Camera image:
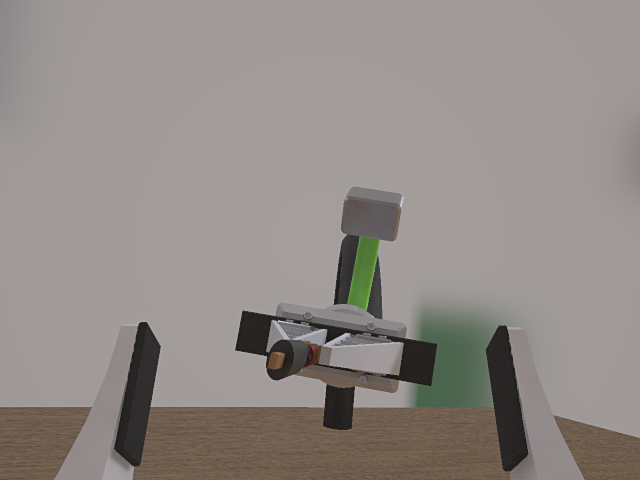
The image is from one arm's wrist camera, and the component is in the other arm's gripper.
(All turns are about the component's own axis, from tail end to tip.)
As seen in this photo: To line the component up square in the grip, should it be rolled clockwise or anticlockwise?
Anticlockwise
